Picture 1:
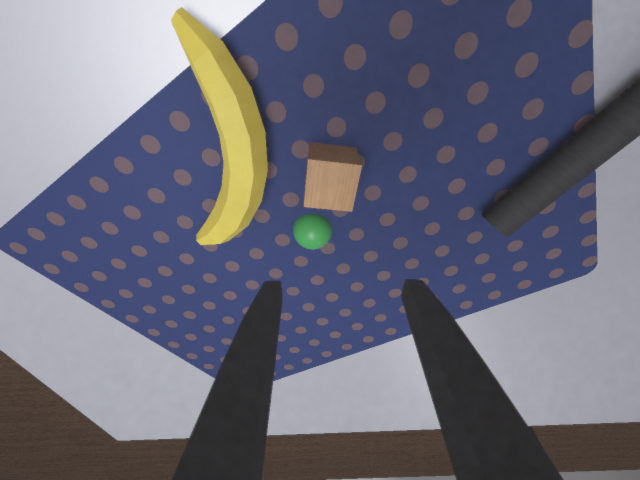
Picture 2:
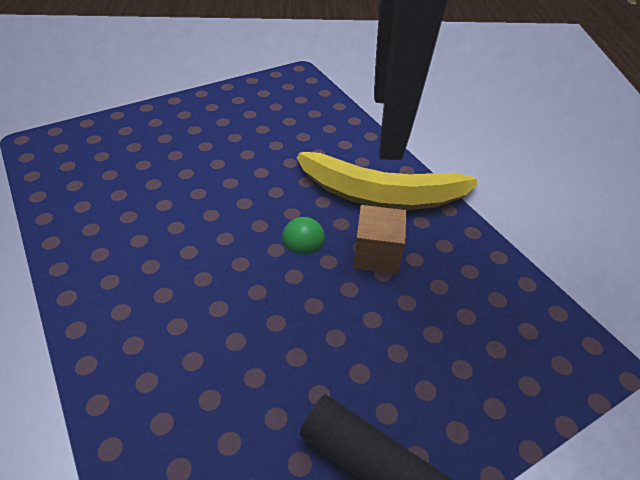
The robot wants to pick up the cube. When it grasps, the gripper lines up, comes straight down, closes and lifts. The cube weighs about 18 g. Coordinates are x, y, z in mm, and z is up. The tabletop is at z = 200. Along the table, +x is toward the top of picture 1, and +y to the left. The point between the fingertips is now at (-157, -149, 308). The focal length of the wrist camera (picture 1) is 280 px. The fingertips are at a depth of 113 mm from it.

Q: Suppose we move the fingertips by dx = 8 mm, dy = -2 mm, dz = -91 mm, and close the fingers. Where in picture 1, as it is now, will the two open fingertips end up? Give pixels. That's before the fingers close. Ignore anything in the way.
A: (297, 175) and (372, 175)

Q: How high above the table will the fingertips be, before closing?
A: 16 mm

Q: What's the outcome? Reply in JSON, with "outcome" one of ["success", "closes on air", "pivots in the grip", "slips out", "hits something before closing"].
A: {"outcome": "success"}

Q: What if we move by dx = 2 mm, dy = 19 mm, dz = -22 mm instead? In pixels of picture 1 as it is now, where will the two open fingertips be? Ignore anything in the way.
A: (245, 250) and (351, 250)
